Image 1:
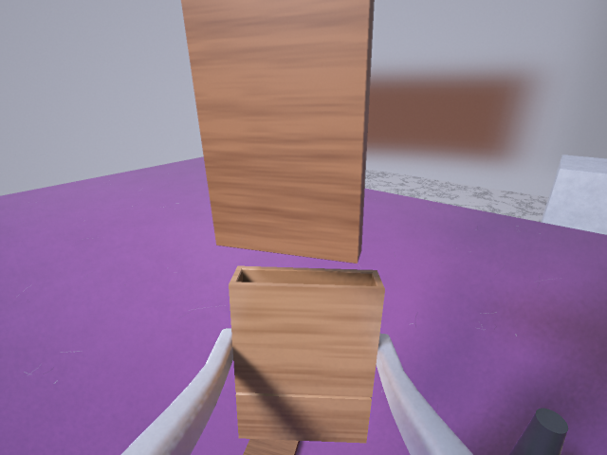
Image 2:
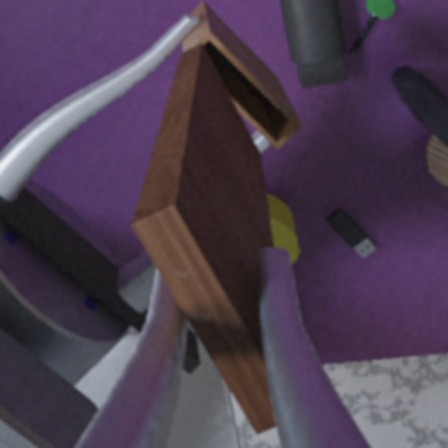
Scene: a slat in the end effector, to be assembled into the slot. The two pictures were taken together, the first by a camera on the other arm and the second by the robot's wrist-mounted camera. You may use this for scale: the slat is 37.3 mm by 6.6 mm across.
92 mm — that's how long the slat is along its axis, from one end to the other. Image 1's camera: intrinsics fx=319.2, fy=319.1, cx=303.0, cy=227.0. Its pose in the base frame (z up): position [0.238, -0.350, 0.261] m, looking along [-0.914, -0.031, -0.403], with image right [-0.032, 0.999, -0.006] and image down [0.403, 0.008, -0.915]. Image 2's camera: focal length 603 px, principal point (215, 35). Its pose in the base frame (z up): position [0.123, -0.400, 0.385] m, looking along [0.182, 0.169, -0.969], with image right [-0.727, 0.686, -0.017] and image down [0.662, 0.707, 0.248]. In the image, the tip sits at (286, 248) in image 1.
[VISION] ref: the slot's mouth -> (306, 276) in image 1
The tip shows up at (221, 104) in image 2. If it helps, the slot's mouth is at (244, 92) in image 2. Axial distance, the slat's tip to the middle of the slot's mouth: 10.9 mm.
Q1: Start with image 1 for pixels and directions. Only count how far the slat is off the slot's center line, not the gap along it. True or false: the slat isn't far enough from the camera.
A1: True

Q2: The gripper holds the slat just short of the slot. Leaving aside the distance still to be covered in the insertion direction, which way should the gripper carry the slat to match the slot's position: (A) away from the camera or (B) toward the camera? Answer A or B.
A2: A

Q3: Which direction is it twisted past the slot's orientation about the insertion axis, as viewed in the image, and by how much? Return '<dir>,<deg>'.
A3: clockwise,17

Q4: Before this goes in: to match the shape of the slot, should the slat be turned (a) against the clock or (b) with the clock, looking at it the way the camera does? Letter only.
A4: a

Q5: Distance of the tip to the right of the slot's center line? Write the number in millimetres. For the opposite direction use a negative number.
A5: -5.5

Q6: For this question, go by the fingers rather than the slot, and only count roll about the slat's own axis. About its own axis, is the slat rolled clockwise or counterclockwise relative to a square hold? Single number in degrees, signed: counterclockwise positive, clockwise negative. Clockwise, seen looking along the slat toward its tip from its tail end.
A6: 27
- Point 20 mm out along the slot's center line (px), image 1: (308, 209)
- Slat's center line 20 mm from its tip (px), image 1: (282, 171)
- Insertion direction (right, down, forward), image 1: [-0.02, 0.94, 0.34]
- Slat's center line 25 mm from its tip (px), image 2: (221, 137)
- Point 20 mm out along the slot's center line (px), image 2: (251, 115)
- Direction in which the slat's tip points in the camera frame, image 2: [0.02, -0.22, 0.98]
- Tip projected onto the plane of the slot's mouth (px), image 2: (219, 92)
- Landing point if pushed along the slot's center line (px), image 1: (286, 286)
